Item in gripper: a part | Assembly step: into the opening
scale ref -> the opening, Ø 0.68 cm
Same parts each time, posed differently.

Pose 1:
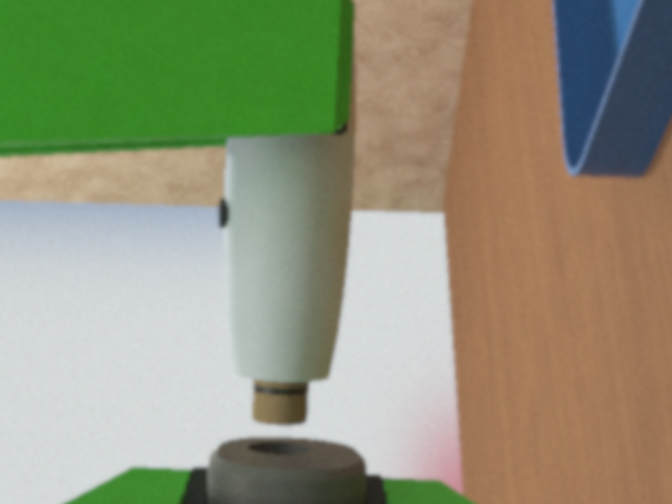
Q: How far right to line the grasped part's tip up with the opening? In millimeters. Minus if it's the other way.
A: 0.1

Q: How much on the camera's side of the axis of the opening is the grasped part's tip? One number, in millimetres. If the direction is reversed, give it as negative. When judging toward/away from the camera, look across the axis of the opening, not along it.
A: -0.1

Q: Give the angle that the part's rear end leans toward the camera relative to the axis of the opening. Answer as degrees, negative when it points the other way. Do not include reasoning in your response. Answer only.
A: 0
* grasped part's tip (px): [279, 420]
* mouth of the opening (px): [279, 448]

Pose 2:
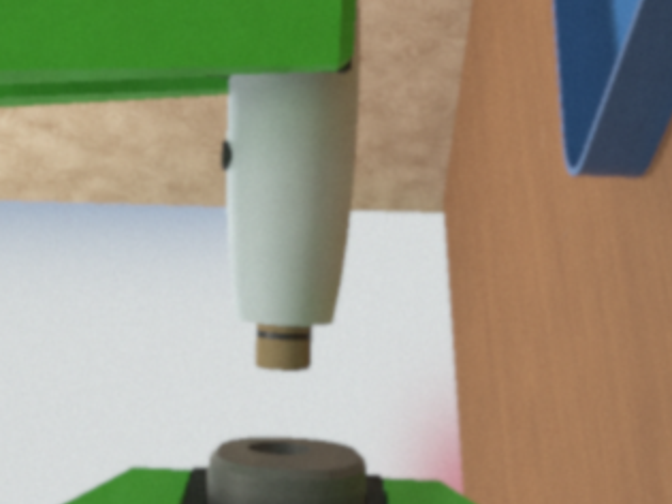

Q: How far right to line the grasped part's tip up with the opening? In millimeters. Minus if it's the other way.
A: 0.0

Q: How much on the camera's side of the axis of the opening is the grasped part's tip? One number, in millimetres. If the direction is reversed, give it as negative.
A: 0.0

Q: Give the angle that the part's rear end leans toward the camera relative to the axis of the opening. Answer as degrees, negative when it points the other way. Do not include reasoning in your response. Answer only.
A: 0
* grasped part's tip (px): [282, 367]
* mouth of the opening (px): [279, 448]
